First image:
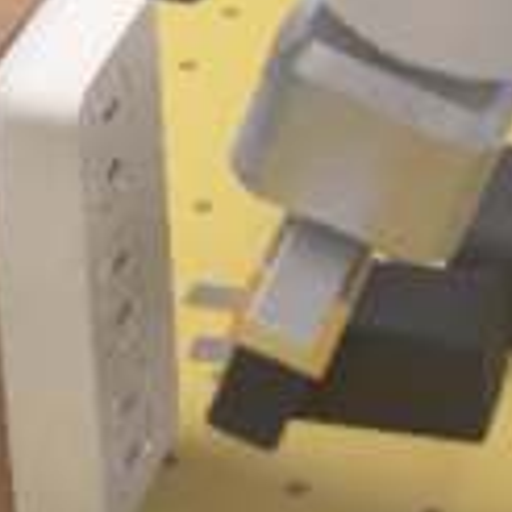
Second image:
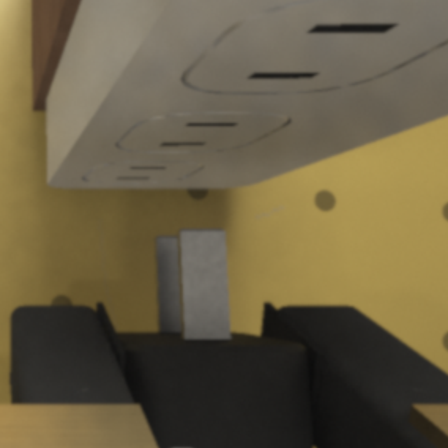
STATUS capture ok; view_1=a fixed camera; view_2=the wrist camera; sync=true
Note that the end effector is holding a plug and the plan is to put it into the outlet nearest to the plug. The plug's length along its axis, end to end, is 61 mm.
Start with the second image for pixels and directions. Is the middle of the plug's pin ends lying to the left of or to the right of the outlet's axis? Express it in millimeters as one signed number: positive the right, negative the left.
-1.9
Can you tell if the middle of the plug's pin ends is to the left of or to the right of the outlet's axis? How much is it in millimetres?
left, 1.9 mm
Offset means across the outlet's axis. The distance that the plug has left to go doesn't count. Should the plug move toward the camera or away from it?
toward
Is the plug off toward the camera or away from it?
away
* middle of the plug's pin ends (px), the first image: [190, 320]
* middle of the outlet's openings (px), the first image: [121, 288]
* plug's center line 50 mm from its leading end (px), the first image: [437, 352]
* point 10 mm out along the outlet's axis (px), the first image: [170, 294]
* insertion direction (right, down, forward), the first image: [-0.98, -0.09, 0.17]
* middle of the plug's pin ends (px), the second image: [187, 232]
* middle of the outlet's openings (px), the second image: [196, 135]
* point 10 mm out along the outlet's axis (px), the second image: [199, 203]
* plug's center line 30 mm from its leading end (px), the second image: [196, 439]
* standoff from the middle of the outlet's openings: 13.8 mm
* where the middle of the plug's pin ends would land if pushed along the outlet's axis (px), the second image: [183, 143]
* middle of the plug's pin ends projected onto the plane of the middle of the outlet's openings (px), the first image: [123, 312]
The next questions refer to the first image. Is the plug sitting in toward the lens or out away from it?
out
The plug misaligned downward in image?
Yes
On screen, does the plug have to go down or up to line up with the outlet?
Up
